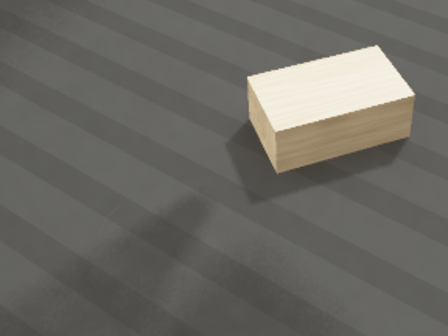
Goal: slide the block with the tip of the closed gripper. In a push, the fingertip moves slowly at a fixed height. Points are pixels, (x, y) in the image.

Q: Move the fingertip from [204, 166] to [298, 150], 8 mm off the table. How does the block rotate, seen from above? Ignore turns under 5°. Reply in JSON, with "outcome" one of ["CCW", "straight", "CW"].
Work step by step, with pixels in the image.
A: In the image, it goes mostly right.
The center of mass is at [329, 107]. Projected to the push's height, it's at [328, 112].
The push's line passes below the center of mass.
Pushing right, below the center of mass, turns it counterclockwise.
Answer: {"outcome": "CCW"}
